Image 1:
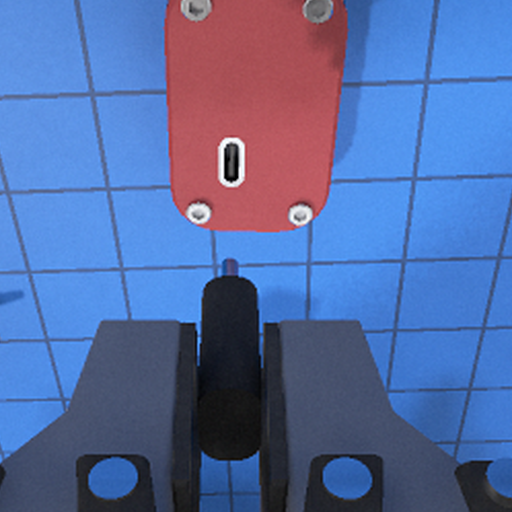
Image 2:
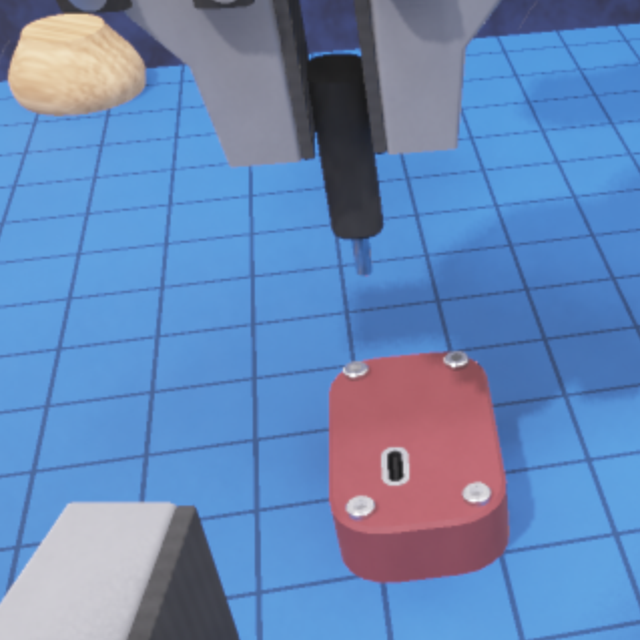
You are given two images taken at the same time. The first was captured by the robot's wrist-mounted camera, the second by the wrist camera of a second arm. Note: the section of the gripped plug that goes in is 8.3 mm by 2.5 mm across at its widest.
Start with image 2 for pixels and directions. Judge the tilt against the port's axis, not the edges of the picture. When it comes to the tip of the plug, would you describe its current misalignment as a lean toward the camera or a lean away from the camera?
Toward
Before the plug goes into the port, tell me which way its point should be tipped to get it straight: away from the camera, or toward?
Away
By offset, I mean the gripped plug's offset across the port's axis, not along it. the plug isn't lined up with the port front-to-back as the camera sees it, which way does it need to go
forward, toward the camera
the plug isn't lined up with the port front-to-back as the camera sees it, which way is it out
back, away from the camera
